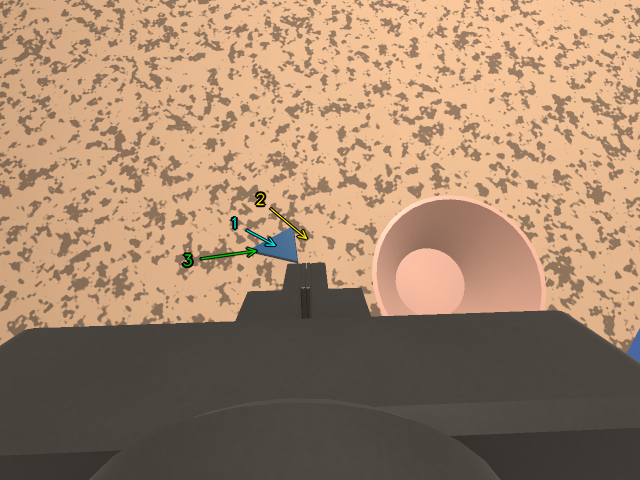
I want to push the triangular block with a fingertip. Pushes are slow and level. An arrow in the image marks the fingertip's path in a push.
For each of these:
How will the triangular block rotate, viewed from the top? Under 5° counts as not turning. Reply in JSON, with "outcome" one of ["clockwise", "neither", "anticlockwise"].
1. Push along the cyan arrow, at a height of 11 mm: {"outcome": "anticlockwise"}
